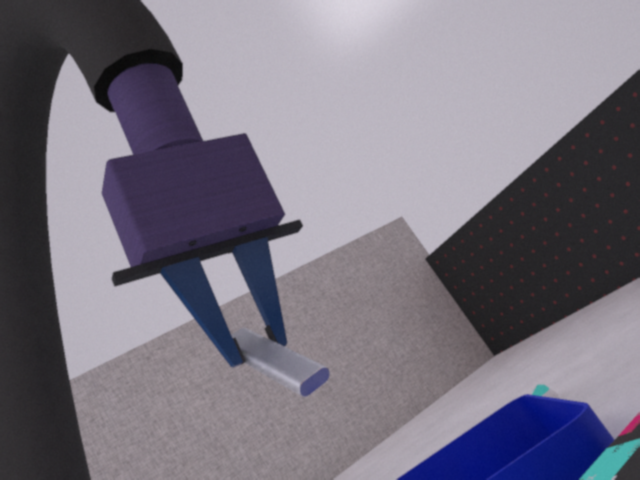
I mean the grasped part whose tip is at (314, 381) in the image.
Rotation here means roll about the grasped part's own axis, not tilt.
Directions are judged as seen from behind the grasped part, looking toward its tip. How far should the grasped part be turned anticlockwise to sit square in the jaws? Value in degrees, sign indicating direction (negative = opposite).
12

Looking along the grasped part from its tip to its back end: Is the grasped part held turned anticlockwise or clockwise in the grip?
Anticlockwise

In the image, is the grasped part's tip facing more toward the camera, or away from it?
Toward

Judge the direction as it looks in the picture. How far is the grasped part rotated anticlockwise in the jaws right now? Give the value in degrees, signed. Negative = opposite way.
12

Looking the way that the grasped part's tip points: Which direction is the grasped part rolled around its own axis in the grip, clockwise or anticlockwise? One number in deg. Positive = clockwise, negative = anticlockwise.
12
